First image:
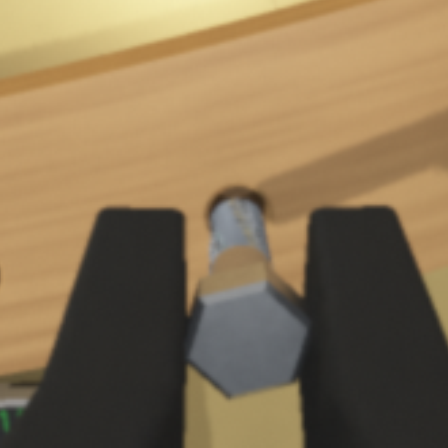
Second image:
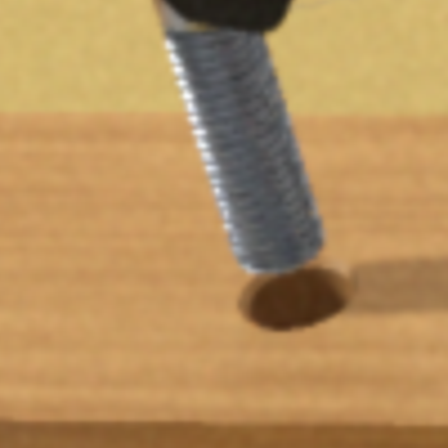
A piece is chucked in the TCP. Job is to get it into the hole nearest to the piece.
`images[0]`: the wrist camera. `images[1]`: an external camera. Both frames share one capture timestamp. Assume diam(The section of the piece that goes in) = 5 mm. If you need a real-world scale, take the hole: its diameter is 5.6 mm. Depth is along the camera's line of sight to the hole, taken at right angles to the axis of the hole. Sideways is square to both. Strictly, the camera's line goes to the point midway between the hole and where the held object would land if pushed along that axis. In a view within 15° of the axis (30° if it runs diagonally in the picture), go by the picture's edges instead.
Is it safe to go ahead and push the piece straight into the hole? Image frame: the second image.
Yes. It's lined up and straight, so push it straight in.
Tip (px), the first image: [236, 223]
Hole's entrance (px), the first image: [239, 215]
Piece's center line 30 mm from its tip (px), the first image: [246, 330]
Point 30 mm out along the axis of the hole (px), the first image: [250, 316]
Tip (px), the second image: [281, 249]
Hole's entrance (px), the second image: [298, 293]
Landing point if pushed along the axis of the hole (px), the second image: [294, 291]
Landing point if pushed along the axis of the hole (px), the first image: [235, 215]
